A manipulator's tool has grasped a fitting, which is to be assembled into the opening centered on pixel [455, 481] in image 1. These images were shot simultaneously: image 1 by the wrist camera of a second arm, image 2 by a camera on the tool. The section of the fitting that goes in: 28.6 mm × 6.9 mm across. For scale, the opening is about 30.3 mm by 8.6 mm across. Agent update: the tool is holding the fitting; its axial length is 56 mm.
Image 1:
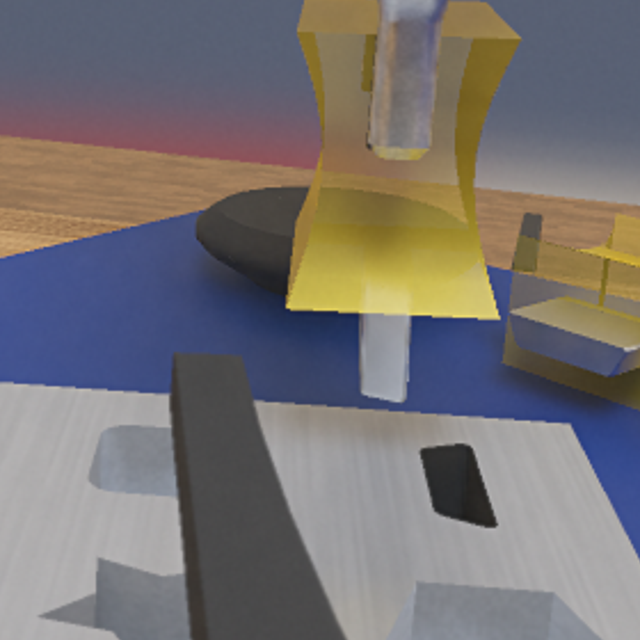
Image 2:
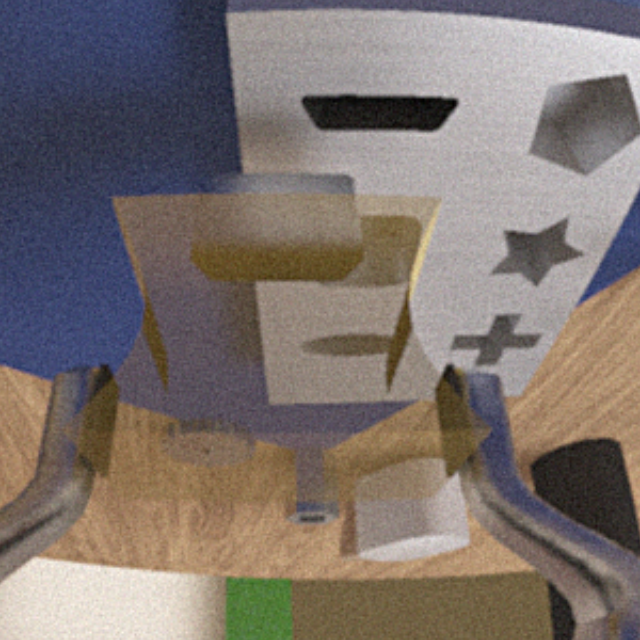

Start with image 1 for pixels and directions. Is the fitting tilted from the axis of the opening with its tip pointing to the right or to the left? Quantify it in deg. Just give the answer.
2° right
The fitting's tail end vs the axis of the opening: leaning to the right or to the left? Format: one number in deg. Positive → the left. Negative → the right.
2
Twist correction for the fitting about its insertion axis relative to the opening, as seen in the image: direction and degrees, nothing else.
counterclockwise 2°
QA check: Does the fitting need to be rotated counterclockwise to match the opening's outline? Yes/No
Yes
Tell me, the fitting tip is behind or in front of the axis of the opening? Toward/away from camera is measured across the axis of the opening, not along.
Behind
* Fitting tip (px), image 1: (380, 371)
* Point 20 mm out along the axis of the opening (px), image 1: (469, 352)
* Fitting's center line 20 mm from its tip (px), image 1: (387, 249)
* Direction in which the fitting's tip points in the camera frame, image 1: [-0.02, 0.97, 0.26]
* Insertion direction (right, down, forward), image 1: [-0.06, 0.96, 0.26]
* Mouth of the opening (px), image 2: (380, 113)
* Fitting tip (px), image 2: (277, 185)
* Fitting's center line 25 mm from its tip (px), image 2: (277, 290)
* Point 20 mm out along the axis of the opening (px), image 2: (395, 180)
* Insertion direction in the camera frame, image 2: [0.00, -0.83, 0.55]
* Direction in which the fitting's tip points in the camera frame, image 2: [0.00, -0.85, 0.52]
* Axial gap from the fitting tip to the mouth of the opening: 9.1 mm
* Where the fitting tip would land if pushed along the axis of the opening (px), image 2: (277, 156)
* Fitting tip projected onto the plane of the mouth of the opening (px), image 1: (375, 425)
